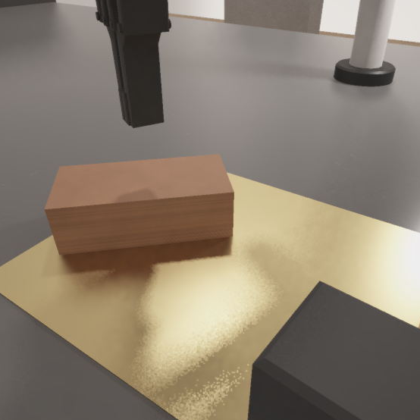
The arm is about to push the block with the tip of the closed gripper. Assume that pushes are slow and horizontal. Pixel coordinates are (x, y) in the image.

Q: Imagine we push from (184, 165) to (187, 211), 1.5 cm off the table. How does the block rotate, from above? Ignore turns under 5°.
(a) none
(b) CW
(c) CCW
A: b
